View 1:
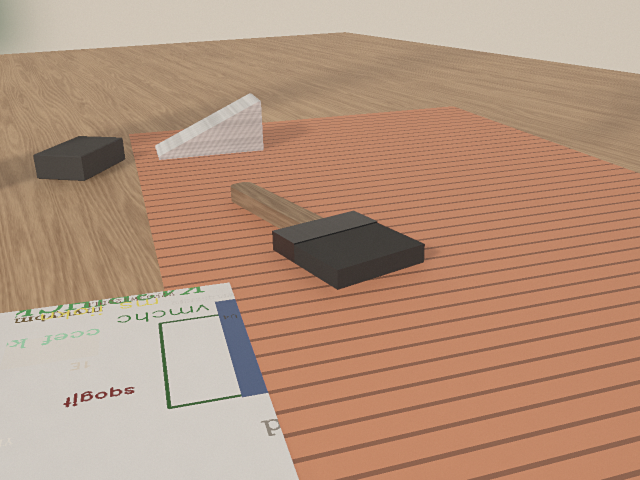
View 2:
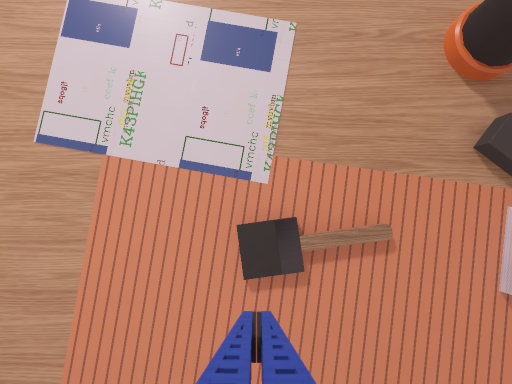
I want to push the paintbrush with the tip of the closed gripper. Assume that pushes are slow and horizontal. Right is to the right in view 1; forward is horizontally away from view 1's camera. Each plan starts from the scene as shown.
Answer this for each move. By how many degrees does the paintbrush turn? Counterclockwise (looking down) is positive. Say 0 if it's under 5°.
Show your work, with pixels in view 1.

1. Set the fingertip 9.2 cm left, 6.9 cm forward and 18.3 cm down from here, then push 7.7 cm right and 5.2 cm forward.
Center of mass: [318, 232]
Path: [223, 213] to [334, 188]
Looking along the push, its line passes 6.3 cm left of the center of mass.
Pushing on the left turns it clockwise.
Answer: -39

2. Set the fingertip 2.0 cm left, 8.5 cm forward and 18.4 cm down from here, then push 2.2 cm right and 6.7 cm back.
Center of mass: [318, 232]
Path: [327, 206] to [363, 240]
Looking along the push, its line passes 2.0 cm left of the center of mass.
Pushing on the left turns it clockwise.
Answer: -21

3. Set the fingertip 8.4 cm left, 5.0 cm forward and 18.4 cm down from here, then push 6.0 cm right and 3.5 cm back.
Center of mass: [318, 232]
Path: [231, 224] to [323, 242]
Looking along the push, its line passes 1.9 cm right of the center of mass.
Pushing on the right turns it counterclockwise.
Answer: 15

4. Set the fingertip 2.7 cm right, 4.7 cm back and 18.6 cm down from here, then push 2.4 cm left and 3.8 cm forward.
Center of mass: [318, 232]
Path: [418, 288] to [369, 260]
The line of the push goes through the center of mass.
That leaves almost no lever to turn it.
Answer: 0
